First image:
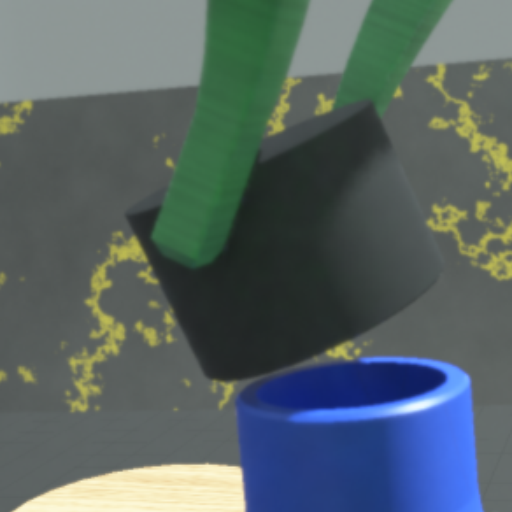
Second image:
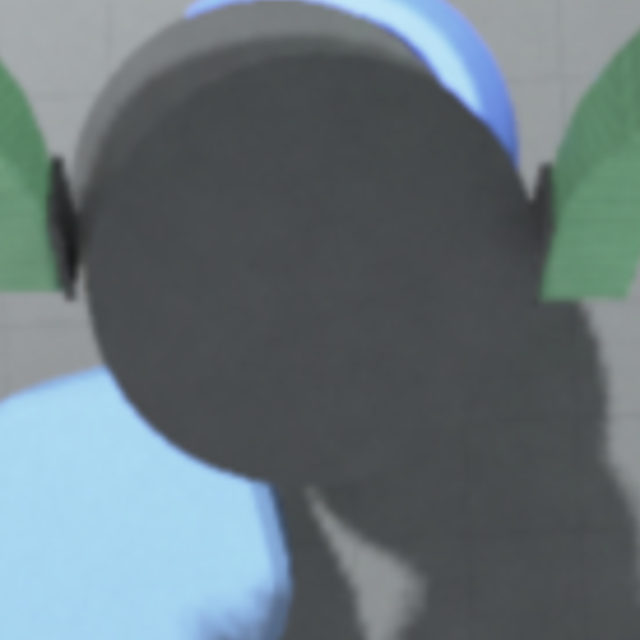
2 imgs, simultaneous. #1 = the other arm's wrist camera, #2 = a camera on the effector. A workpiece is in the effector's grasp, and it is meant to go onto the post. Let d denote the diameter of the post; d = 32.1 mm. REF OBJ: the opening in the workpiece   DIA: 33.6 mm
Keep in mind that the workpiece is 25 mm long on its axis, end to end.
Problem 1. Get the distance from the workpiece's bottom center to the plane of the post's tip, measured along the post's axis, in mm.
9
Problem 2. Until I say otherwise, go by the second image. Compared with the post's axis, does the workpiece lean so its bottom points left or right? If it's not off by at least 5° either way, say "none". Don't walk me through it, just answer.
left
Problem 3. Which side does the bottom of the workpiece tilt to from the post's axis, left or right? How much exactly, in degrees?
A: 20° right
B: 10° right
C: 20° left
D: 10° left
D
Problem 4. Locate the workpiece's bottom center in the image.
(270, 190)
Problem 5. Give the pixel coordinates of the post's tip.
(325, 141)
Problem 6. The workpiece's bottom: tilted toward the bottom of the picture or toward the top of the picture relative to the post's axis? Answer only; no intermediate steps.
up
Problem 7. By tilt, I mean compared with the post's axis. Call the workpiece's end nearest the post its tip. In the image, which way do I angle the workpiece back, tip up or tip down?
Tip down
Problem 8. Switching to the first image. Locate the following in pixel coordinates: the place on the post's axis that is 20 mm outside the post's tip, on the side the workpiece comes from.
(340, 239)
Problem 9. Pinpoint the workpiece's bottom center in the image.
(324, 315)
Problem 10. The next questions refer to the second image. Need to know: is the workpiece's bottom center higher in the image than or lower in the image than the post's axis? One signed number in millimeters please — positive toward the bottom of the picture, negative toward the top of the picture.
5
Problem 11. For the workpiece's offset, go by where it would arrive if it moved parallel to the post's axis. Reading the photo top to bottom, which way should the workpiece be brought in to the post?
Toward the top
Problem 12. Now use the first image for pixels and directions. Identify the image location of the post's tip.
(352, 383)
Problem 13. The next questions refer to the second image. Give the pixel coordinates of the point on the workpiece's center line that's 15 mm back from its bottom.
(297, 238)
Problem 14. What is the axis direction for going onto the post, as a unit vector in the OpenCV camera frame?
[-0.03, 0.04, 1.00]
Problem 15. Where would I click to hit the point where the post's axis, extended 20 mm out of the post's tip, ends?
(326, 130)
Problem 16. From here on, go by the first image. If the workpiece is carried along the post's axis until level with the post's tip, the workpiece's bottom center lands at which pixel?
(329, 374)
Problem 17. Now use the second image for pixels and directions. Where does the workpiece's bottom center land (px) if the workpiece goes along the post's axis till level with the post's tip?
(272, 192)
